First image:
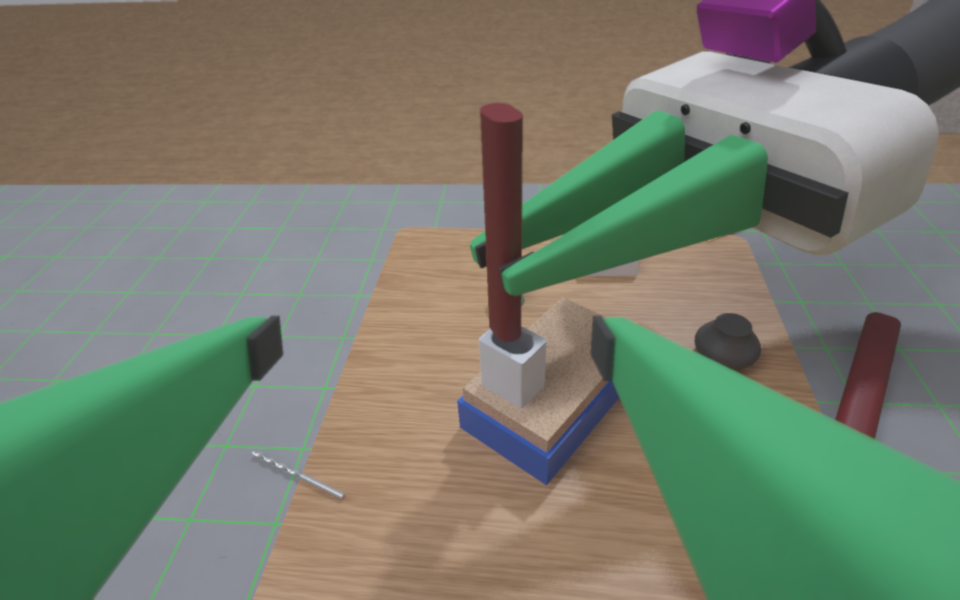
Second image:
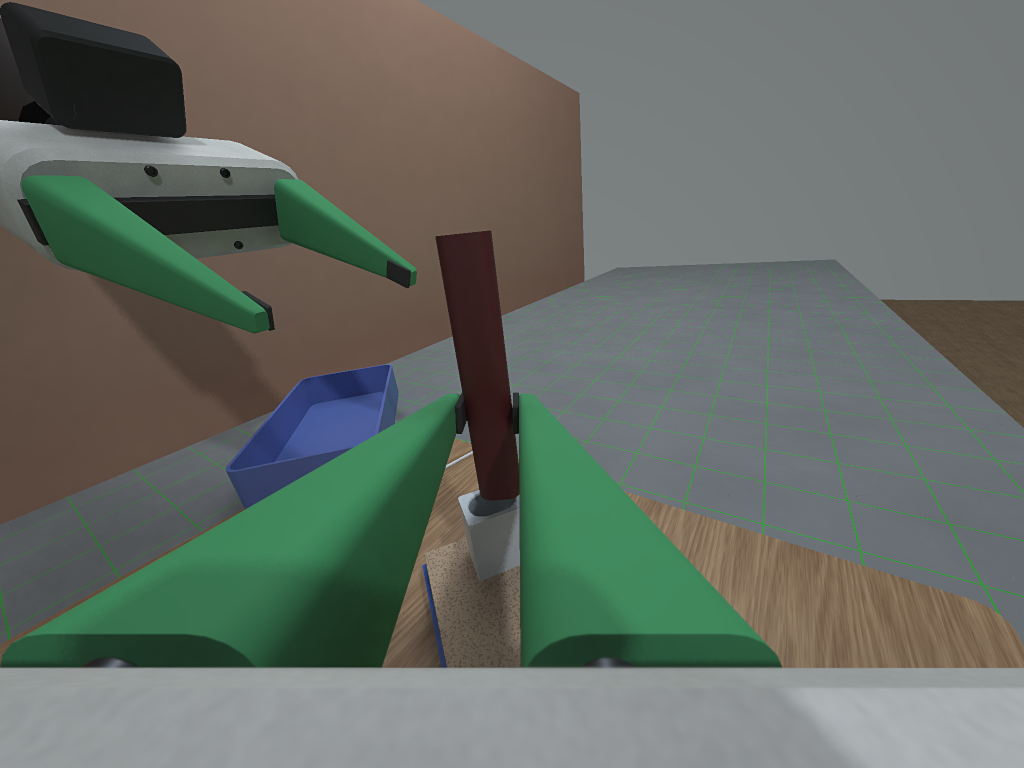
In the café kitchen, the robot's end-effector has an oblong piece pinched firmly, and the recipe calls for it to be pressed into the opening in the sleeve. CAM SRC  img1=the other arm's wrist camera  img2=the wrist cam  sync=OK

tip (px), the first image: (505, 329)
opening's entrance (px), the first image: (512, 339)
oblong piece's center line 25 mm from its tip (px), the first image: (504, 285)
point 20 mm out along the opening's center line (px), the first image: (512, 305)
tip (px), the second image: (500, 490)
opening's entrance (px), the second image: (491, 500)
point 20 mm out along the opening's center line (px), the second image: (485, 461)
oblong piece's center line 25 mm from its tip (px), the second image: (493, 439)
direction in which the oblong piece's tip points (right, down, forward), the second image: [0.10, 0.92, 0.38]
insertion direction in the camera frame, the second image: [0.10, 0.92, 0.38]
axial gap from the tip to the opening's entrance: 4 mm
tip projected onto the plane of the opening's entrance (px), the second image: (501, 497)
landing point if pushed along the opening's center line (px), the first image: (505, 335)
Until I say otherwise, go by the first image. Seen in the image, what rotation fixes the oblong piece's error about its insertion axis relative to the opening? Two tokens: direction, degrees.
anticlockwise 23
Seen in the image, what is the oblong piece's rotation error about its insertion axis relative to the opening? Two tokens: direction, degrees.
clockwise 23
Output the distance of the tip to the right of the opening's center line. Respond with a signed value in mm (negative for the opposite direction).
-3
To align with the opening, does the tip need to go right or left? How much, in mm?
3 mm right
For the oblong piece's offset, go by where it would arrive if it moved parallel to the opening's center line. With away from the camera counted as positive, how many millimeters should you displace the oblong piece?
-3 mm
